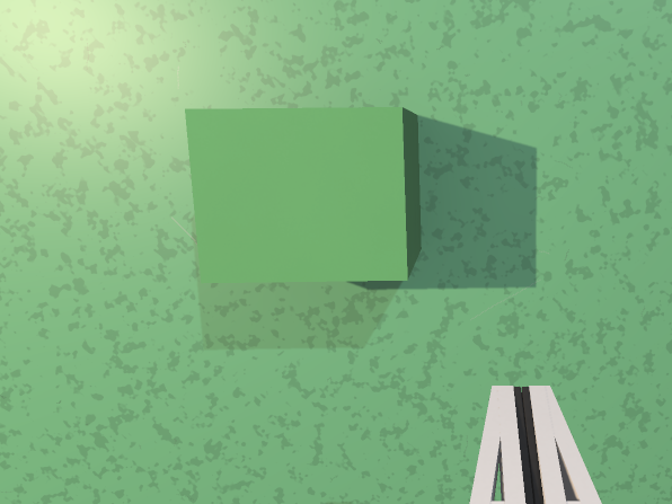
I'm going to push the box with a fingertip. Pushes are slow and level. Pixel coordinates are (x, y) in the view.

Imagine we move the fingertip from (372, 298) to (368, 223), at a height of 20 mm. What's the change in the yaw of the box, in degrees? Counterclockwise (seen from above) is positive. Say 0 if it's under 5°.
9
